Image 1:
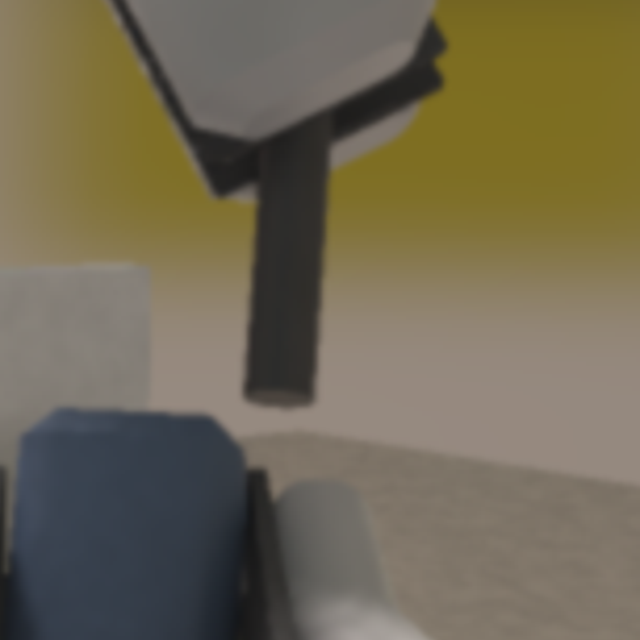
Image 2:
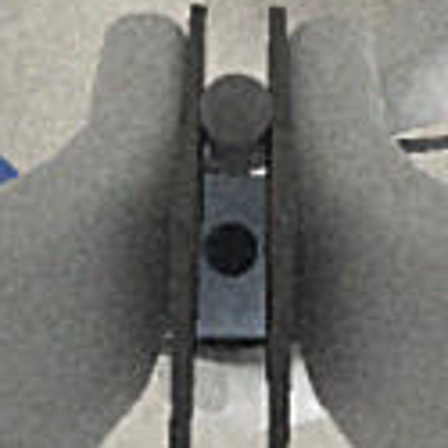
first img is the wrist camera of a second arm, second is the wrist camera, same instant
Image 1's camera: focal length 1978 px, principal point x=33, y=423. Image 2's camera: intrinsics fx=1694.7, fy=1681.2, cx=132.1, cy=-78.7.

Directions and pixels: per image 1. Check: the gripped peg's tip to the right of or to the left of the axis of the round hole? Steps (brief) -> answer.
Tip at x=278, y=399, round hole at x=144, y=429
Gap along the axis ≈ 2.2 mm
Pushed straight in, it lands at x=276, y=433
Its miss has a component of 132.0 px to the right
Scale that way ≈ 16.19 px/mm
Offset = 132.0 / 16.19 = 8.2 mm
=> right

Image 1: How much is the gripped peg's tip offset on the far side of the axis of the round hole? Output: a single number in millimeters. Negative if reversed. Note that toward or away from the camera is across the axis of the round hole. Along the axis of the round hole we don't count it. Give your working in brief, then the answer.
Tip at x=278, y=399, round hole at x=144, y=429
Gap along the axis ≈ 2.2 mm
Pushed straight in, it lands at x=276, y=433
Its miss has a component of 4.3 px nearer to the camera
Scale that way ≈ 4.12 px/mm
Offset = 4.3 / 4.12 = 1.0 mm
=> -1.0

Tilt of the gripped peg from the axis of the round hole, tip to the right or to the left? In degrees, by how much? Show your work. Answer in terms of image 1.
Tip at x=278, y=399
10 mm back along its center line: x=289, y=246
If it were straight, that would be at x=286, y=248
The difference has a component of 1.9 px to the right
At about 15.97 px/mm, that's 1.9 / 15.97 = 0.1 mm
Its back end leans asin(0.1 / 10) = 1° that way, so its tip points to the left
=> left, 1°
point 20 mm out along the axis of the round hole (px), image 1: x=166, y=135
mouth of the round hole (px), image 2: x=230, y=249
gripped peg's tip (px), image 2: x=235, y=151
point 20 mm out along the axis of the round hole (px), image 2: x=220, y=250
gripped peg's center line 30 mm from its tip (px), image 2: x=235, y=121
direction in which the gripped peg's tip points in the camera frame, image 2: [0.06, 0.20, 0.98]
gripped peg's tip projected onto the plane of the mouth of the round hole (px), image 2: x=235, y=152
